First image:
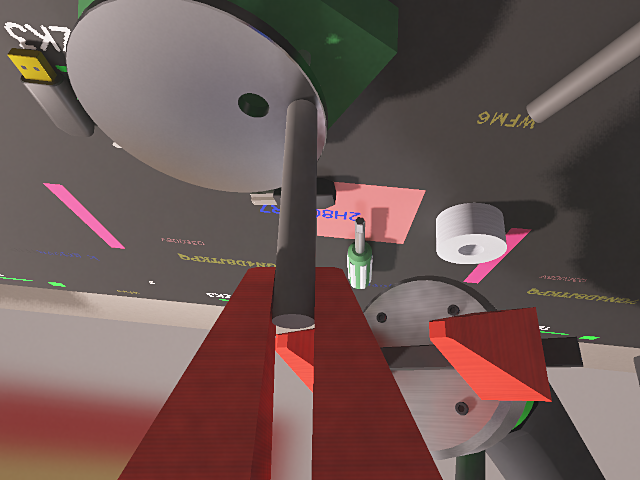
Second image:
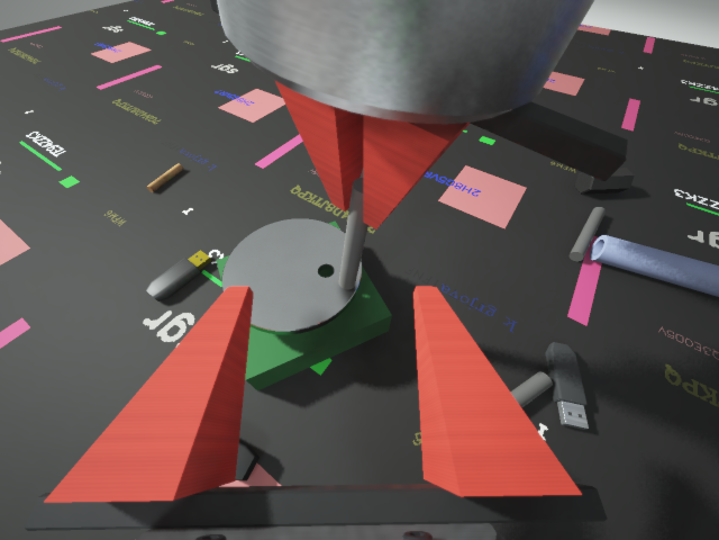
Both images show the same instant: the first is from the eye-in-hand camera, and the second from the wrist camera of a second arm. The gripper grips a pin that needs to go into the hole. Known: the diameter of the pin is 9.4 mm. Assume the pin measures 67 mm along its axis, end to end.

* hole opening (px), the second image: [326, 270]
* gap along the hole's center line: 0.7 mm
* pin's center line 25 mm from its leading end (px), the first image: [299, 174]
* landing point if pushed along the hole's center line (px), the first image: [302, 110]
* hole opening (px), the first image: [253, 105]
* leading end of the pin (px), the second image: [347, 282]
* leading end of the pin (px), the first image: [302, 112]
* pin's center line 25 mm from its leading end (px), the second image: [352, 255]

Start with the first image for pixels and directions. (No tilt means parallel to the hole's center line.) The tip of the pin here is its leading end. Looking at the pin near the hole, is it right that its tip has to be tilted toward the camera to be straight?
Yes
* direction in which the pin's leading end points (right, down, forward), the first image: [-0.01, -0.86, 0.51]
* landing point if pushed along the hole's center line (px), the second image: [347, 283]
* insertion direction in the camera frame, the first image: [0.09, -0.89, 0.45]
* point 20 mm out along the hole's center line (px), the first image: [240, 156]

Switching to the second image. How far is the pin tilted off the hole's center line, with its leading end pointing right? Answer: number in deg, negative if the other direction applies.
-7

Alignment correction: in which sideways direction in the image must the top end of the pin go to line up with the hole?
Left

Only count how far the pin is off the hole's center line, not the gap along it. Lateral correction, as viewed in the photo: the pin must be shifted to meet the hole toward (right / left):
Left

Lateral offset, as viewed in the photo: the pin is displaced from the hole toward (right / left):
Right
